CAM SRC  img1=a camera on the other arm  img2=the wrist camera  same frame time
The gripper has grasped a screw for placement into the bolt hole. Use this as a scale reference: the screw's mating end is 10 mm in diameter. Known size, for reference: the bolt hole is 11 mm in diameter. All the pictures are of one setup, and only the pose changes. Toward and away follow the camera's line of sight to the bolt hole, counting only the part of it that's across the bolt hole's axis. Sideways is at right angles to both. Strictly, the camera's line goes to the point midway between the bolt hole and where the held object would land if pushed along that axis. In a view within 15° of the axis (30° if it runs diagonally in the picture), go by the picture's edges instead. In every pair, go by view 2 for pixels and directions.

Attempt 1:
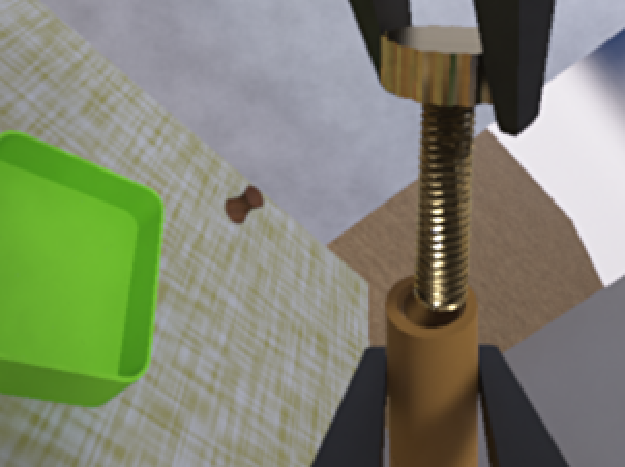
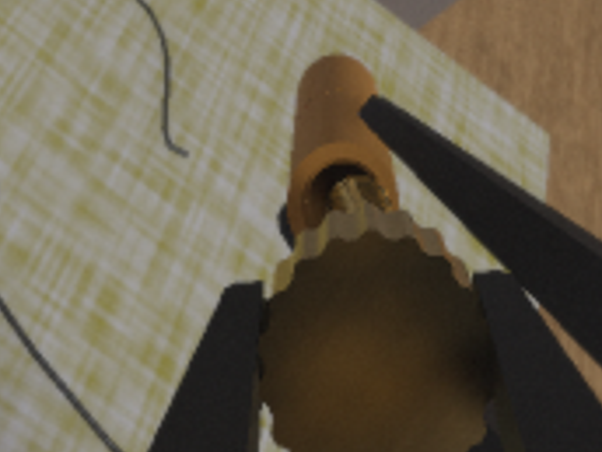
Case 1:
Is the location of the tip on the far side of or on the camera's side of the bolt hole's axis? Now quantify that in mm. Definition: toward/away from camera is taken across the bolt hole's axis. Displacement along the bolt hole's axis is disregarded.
0.0 mm
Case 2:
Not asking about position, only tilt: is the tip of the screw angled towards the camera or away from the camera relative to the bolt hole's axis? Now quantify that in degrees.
4° away
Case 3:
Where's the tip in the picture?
(358, 210)

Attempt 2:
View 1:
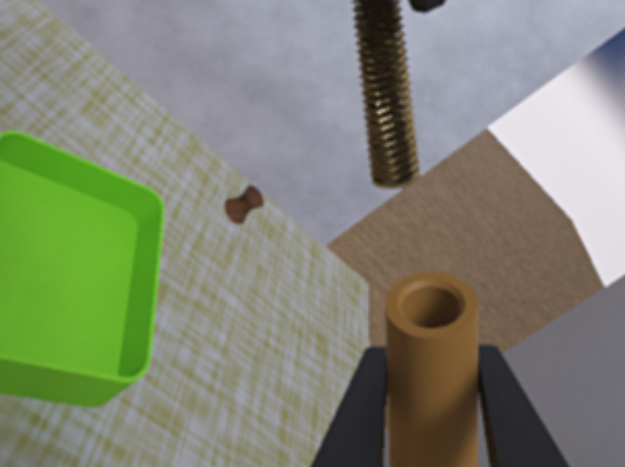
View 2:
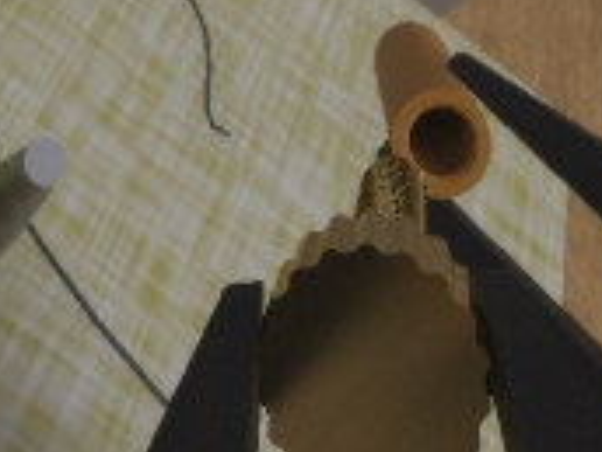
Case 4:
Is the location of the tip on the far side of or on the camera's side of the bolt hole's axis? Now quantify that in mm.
2.7 mm to the camera's side
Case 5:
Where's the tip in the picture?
(393, 189)

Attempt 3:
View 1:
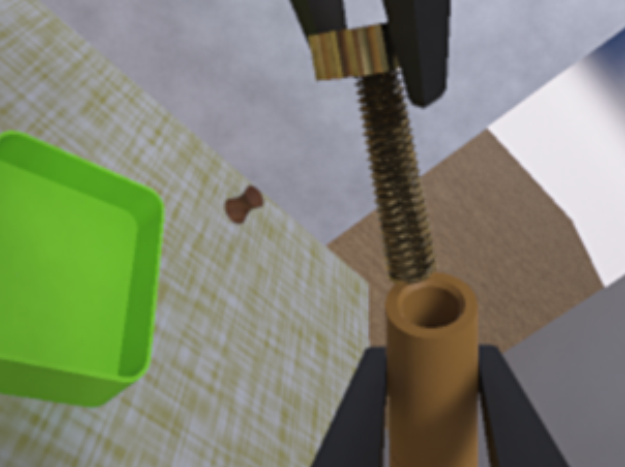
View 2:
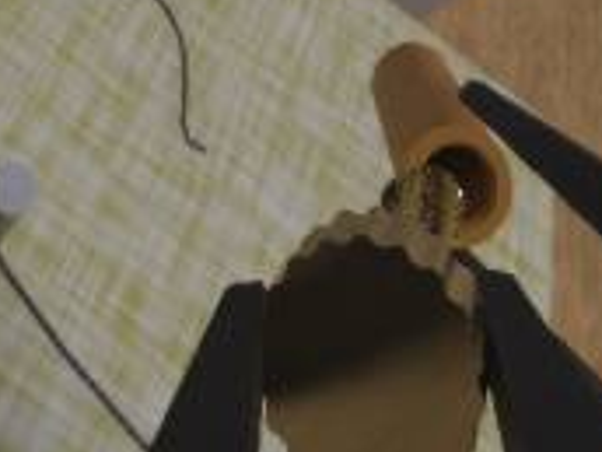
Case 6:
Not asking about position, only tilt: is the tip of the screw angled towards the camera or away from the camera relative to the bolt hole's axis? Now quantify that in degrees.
7° away
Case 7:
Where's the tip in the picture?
(431, 200)

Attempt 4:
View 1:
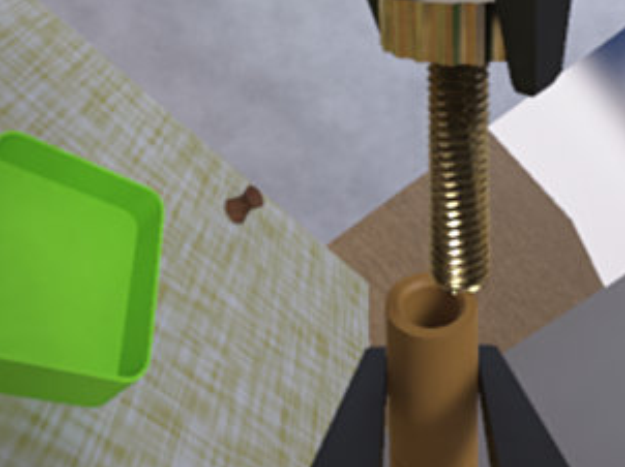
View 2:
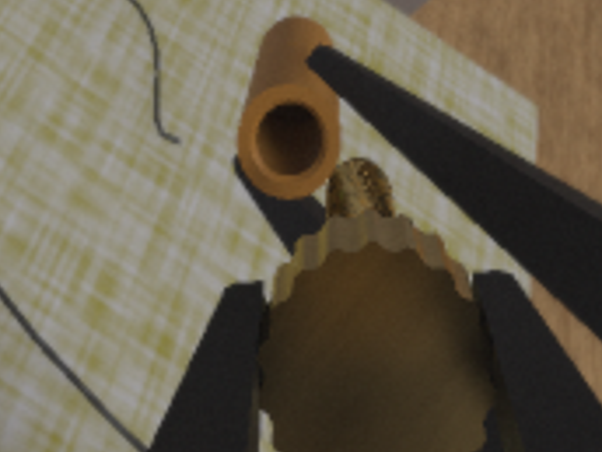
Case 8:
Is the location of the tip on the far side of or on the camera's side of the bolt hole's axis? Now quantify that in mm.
3.1 mm to the far side
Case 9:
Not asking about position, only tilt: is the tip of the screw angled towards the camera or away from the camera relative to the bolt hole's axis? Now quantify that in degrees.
0°
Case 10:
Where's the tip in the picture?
(358, 192)

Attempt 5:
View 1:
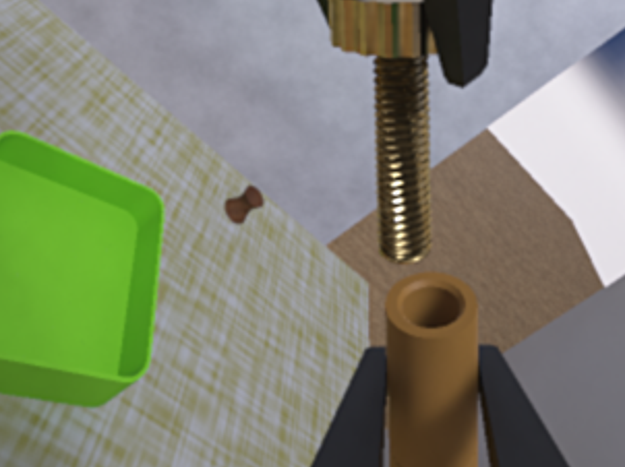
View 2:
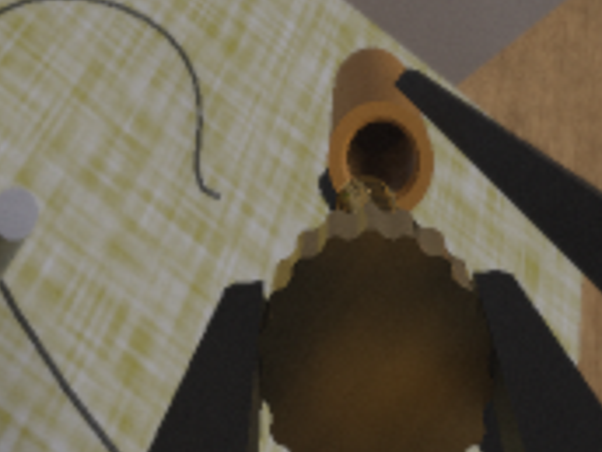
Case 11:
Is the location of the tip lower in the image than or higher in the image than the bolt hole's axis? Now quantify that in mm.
4.1 mm lower
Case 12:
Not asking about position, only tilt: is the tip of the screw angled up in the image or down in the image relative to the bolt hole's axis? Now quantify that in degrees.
0°
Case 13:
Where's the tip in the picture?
(366, 211)
